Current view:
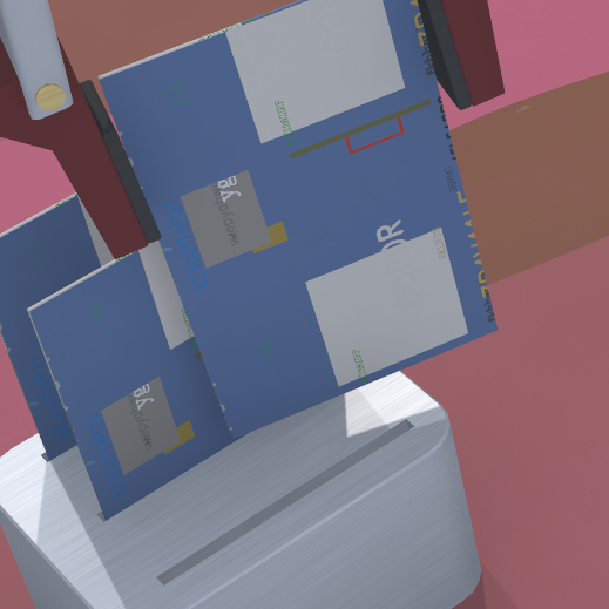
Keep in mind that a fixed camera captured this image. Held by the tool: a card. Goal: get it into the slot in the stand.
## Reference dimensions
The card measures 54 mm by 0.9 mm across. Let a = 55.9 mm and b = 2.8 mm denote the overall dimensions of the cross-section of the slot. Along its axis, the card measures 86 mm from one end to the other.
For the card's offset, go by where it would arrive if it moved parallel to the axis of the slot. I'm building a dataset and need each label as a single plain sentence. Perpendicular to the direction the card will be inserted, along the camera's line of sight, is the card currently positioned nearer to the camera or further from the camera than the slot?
It is positioned further from the camera.
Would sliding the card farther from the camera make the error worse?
Yes
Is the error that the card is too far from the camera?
Yes
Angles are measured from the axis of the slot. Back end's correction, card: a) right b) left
a
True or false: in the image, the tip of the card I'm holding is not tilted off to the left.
True
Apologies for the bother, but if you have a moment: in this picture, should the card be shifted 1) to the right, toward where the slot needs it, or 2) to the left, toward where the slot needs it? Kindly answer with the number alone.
2
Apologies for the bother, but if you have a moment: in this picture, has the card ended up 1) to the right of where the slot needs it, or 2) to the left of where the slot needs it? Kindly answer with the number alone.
1
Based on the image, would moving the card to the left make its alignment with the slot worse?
No
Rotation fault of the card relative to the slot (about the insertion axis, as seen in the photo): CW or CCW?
CW
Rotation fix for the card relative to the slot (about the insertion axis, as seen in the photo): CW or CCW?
CCW
